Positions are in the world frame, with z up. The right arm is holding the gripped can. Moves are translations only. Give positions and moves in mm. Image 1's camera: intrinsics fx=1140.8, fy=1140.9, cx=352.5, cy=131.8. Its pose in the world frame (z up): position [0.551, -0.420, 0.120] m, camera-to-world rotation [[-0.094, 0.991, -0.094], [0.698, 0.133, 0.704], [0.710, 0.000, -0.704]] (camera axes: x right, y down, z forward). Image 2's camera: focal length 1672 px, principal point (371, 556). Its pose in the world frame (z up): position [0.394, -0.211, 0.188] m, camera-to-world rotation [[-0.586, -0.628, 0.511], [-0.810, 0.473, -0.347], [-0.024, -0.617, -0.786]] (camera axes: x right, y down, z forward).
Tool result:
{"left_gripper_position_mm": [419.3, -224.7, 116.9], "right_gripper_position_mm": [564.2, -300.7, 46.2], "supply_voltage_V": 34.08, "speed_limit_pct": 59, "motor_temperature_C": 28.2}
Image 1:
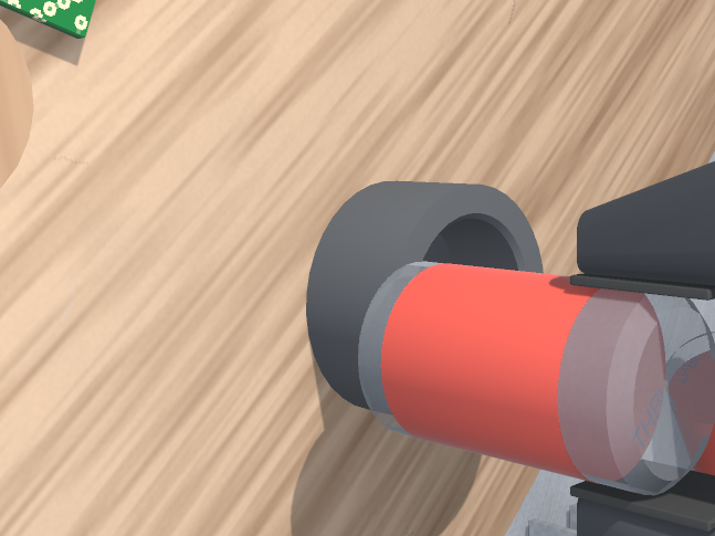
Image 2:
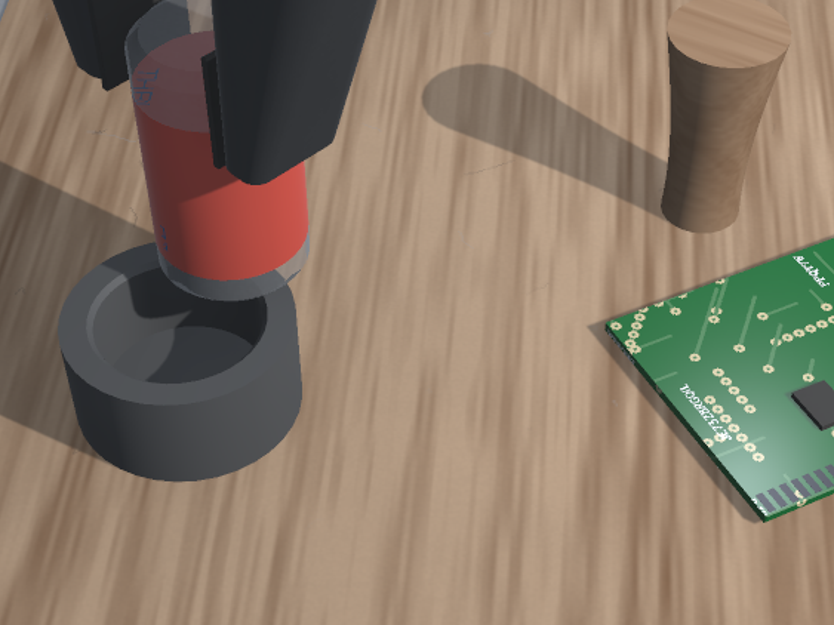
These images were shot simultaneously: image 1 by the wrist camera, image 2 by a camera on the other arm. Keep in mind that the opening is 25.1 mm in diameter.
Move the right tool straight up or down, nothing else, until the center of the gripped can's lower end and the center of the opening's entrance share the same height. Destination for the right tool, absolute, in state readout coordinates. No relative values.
[564.2, -300.7, 46.0]
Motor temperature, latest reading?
28.2 C
